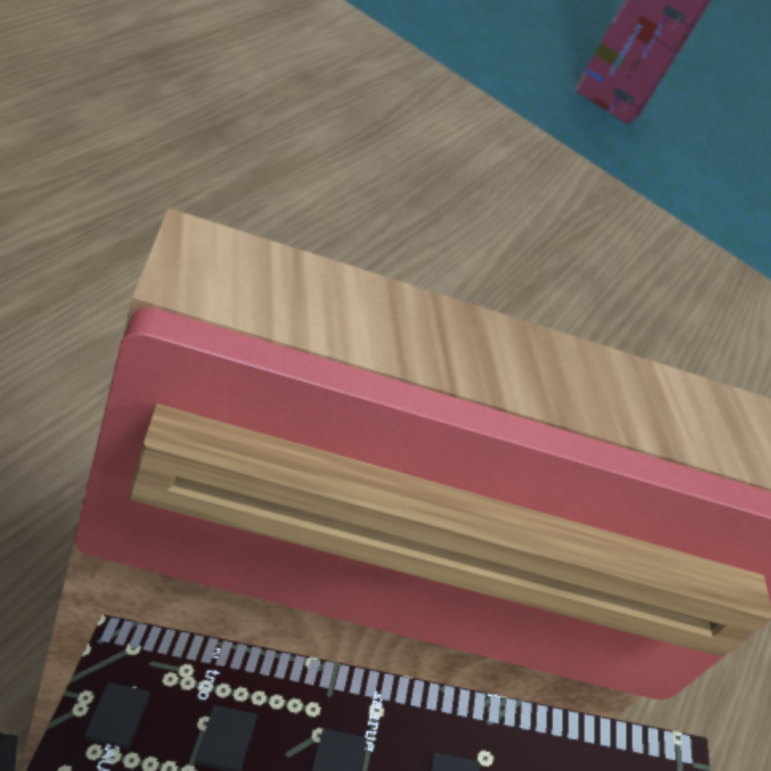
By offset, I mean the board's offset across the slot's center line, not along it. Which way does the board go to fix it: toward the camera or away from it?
Toward the camera, 4.7 mm.
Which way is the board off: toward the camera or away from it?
Away from the camera, 4.7 mm.
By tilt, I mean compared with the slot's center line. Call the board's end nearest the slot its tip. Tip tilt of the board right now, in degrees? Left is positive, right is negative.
-6°
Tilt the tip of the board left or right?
Left
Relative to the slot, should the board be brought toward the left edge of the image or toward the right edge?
It should be brought toward the right edge.
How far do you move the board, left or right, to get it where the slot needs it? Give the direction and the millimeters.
8.2 mm right
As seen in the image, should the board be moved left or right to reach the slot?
Right
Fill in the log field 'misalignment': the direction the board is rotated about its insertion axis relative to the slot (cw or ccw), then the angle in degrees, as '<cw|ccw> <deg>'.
ccw 17
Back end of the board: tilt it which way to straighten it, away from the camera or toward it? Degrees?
Away from the camera, 5°
